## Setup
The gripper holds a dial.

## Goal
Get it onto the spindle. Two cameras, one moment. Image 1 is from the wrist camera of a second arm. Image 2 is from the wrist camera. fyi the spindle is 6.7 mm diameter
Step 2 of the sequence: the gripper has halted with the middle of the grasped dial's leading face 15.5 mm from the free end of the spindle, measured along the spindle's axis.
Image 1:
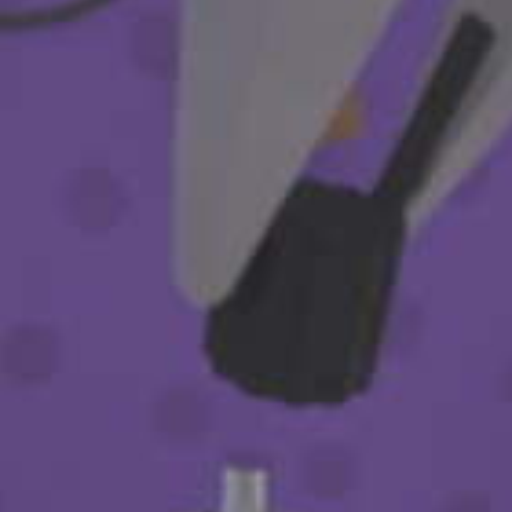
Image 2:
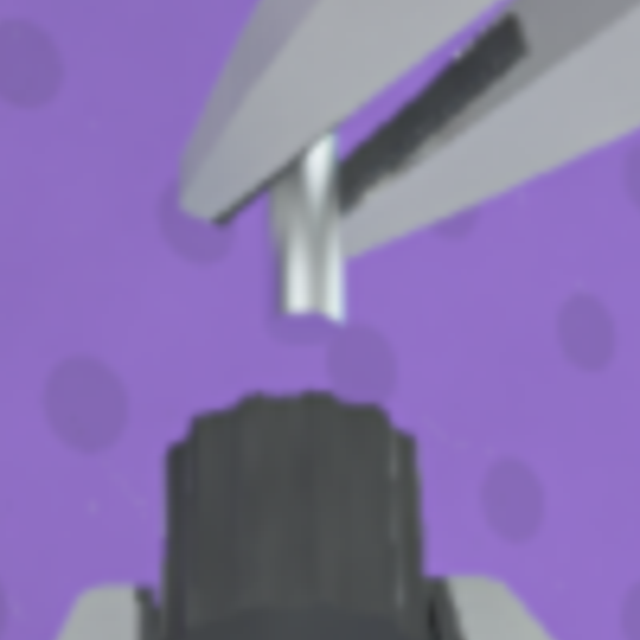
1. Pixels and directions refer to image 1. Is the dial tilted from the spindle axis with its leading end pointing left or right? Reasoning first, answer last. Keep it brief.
Leading end at (289, 359)
10 mm back along its center line: (303, 286)
If it were straight, that would be at (293, 281)
The difference has a component of 9.7 px right
At about 8.51 px/mm, that's 9.7 / 8.51 = 1.1 mm
Its rear end leans asin(1.1 / 10) = 6° that way, so its leading end points left
Answer: left
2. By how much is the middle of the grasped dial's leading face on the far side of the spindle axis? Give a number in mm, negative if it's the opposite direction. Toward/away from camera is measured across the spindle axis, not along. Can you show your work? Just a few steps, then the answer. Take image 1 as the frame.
Image 1: leading end at (289, 359), spindle at (247, 459)
Image 2: leading end at (292, 463), spindle at (304, 328)
Let g be the gap along the axis, d the offset away from image 1's camera, and s the offset to the right in image 1
s ≈ 4.5 mm
In image 1 it looks 12.3 mm out along the axis: 0.88 g + 0.48 d - 0.01 s = 12.3
In image 2 it looks -1.1 mm across the axis (right is positive): -0.74 d - 0.68 s = -1.1
Solving: g = 15.5 mm, d = -2.6 mm
Answer: -2.6
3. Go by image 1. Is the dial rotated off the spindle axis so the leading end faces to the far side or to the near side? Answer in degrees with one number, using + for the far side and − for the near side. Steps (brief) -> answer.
If it were straight, the dial would be seen about 67° from end-on
It's seen about 60° from end-on
Its rear end leans 67 - 60 = 7° to the near side, so its leading end points to the far side
Answer: 7
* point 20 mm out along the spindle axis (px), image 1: (254, 314)
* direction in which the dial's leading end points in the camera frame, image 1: [-0.09, 0.92, 0.39]
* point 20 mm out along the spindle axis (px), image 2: (306, 537)
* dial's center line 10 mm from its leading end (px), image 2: (294, 566)
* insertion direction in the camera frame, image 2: [0.05, -0.81, 0.58]
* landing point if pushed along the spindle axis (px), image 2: (291, 300)
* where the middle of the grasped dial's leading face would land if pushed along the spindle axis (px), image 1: (282, 471)
